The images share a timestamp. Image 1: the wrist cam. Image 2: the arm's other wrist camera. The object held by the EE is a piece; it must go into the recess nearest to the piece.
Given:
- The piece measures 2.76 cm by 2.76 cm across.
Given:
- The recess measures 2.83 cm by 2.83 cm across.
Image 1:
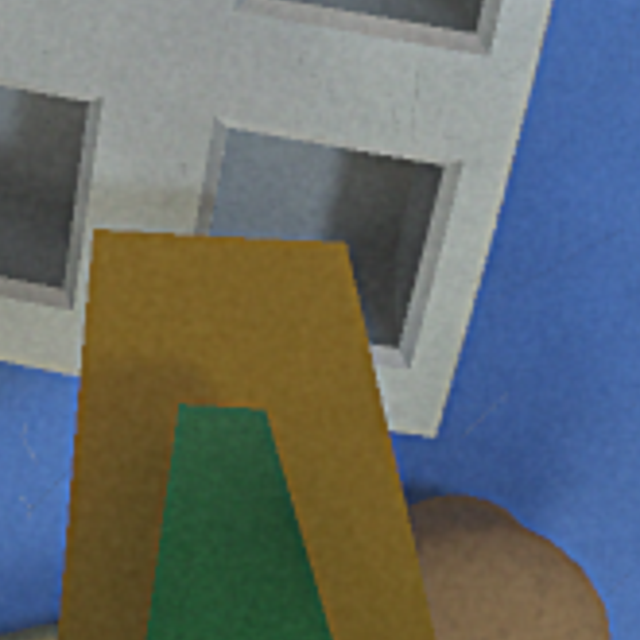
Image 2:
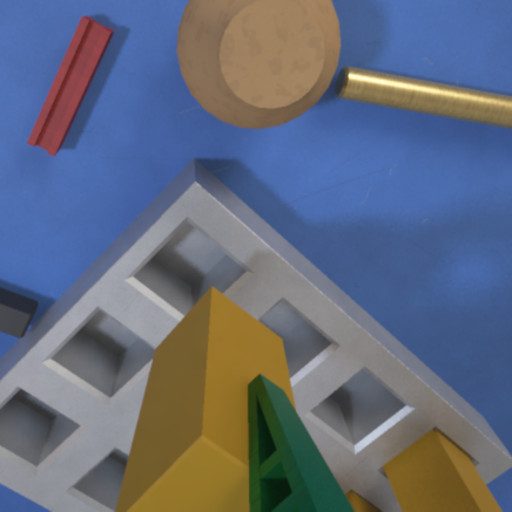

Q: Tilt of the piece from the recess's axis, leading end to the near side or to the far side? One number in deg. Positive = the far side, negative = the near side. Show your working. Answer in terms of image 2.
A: If it were straight, the piece would be seen about 37° from end-on
It's seen about 31° from end-on
Its tail end leans 37 - 31 = 6° to the near side, so its leading end points to the far side
=> 6
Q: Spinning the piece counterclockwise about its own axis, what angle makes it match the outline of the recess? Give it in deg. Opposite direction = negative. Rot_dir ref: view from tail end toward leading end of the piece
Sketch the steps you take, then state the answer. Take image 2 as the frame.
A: Across its leading end, its midline runs from [184, 318] to [251, 366]
Matched to the recess, that would run from [187, 316] to [248, 368]
So it's rolled about 4° counterclockwise
=> -4
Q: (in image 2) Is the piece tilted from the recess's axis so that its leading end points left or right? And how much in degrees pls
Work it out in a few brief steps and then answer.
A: Leading end at [218, 342]
50 mm back along its center line: [214, 468]
If it were straight, that would be at [232, 484]
The difference has a component of 16.9 px left
At about 4.66 px/mm, that's 16.9 / 4.66 = 3.6 mm
Its tail end leans asin(3.6 / 50) = 4° that way, so its leading end points right
=> 4° right
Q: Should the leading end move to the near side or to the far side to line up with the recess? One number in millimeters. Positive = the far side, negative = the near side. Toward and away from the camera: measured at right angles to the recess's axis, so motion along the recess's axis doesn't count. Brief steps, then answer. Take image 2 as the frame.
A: Image 2: leading end at [218, 342], recess at [190, 276]
Image 1: leading end at [209, 338], recess at [316, 249]
Let g be the gap along the axis, d the offset away from image 2's camera, and s the offset to the right in image 2
s ≈ 7.9 mm
In image 2 it looks 20.4 mm out along the axis: 0.49 g + 0.87 d - 0.04 s = 20.4
In image 1 it looks 10.6 mm out along the axis: 0.47 g - 0.7 d + 0.53 s = 10.6
Solving: g = 26.7 mm, d = 8.8 mm
=> -8.8
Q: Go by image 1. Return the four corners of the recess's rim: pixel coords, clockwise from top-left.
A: [227, 133], [445, 171], [398, 356], [193, 321]
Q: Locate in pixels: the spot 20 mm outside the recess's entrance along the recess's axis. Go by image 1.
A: [313, 328]
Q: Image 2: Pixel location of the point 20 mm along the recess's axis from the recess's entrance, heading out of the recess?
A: [190, 308]
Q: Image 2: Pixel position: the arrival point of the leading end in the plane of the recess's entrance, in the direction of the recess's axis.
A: [213, 296]
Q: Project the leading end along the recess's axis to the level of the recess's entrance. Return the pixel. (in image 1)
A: [227, 231]
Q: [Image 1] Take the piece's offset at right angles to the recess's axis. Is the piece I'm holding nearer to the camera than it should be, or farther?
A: It's nearer than it should be.
